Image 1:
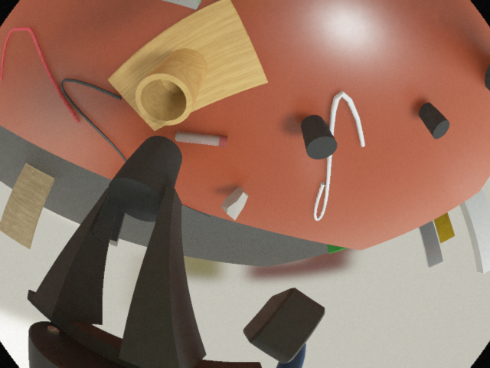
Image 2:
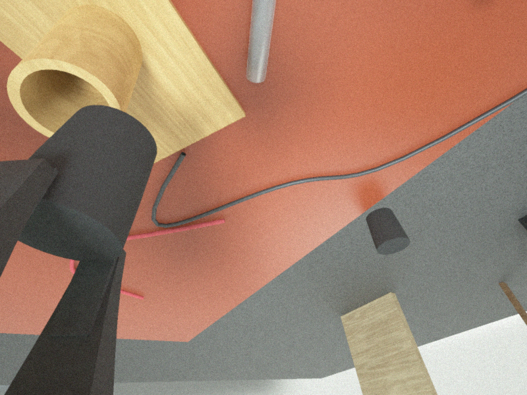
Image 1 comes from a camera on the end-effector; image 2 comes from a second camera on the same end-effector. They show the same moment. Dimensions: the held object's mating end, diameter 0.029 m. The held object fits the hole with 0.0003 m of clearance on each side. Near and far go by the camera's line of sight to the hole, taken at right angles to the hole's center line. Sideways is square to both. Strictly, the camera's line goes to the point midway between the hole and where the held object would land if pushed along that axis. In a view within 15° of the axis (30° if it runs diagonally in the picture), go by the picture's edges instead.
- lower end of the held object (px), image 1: (161, 155)
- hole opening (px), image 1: (162, 101)
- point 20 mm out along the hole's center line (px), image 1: (150, 122)
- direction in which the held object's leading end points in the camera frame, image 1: [0.01, -0.70, 0.71]
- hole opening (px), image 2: (68, 108)
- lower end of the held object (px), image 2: (116, 139)
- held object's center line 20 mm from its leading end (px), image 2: (88, 186)
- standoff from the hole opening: 22.7 mm
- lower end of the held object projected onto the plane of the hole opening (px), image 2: (128, 101)
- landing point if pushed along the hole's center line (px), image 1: (171, 129)
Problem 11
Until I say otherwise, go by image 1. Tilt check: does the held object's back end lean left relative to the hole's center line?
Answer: yes
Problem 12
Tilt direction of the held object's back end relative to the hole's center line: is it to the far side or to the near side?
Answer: near side
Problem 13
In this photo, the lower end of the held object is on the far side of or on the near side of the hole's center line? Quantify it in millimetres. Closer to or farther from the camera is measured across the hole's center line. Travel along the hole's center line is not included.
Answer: 17.9 mm to the far side
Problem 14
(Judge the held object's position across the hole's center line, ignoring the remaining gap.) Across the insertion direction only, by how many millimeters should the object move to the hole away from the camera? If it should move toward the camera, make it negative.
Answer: -17.9 mm
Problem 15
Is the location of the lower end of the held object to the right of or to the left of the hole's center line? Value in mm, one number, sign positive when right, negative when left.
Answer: +13.5
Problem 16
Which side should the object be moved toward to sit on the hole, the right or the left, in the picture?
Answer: left
